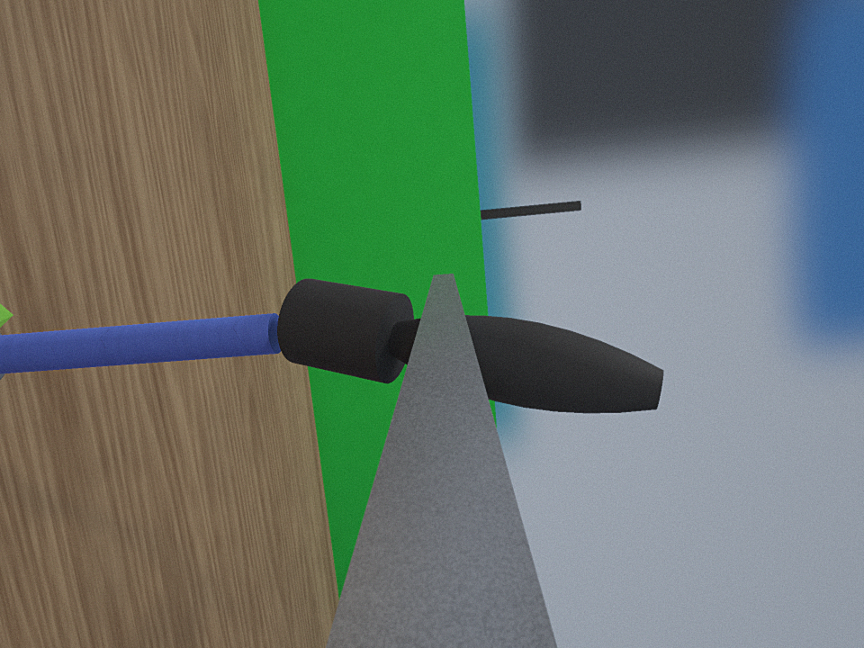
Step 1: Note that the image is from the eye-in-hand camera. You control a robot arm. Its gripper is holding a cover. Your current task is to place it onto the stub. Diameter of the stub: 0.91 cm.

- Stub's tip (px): [276, 333]
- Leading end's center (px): [302, 320]
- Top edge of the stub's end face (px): [274, 313]
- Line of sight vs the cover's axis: 58.1 deg
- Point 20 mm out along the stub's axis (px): [363, 326]
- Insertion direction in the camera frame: [-0.99, 0.08, 0.10]
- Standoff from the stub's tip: 6.5 mm
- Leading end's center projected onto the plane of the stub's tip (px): [274, 322]

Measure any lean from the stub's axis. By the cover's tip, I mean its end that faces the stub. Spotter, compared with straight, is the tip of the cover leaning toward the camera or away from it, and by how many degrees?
Away from the camera, 13.9°

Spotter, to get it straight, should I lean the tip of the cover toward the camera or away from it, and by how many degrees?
Toward the camera, 13.9°

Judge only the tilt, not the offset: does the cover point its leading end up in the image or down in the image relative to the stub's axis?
Up

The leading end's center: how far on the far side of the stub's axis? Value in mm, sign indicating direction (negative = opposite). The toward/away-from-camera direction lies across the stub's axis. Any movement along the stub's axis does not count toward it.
-0.6
